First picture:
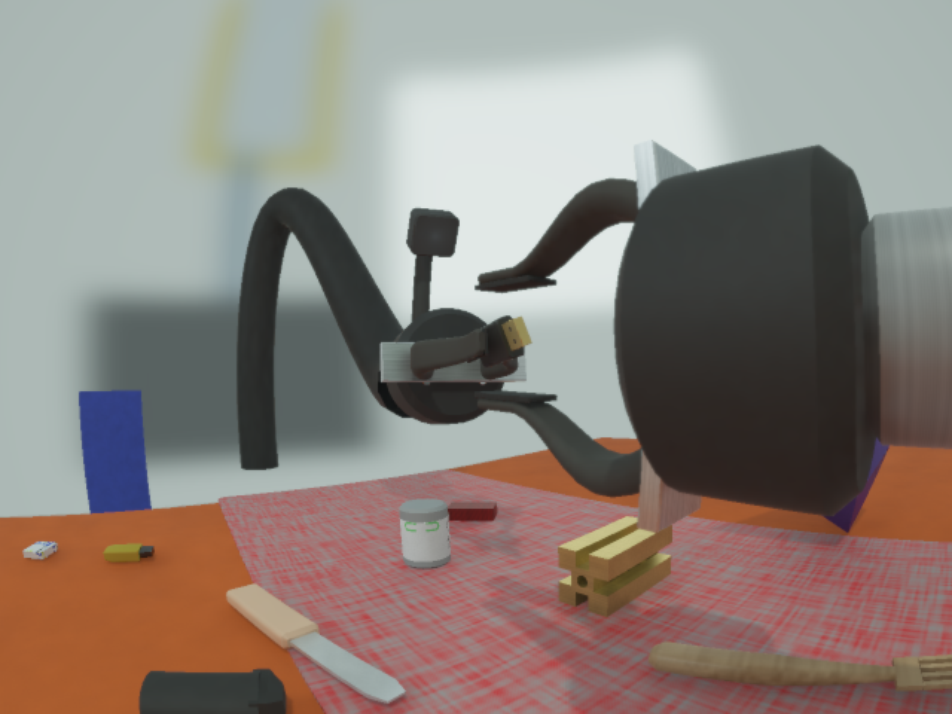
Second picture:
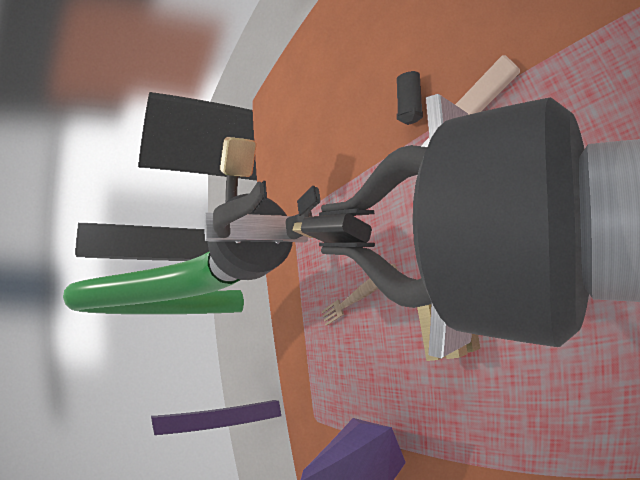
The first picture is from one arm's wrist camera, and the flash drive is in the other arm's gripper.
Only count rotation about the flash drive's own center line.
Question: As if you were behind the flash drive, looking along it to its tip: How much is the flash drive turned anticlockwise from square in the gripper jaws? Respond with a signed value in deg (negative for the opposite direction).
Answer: -19.5

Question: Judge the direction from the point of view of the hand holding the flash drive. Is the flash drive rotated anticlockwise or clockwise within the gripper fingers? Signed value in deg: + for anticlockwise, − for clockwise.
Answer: -19.5

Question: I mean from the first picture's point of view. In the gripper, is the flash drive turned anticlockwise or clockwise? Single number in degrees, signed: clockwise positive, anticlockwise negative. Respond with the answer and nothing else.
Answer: -19.5

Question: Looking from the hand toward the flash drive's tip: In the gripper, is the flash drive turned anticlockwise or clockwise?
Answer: clockwise
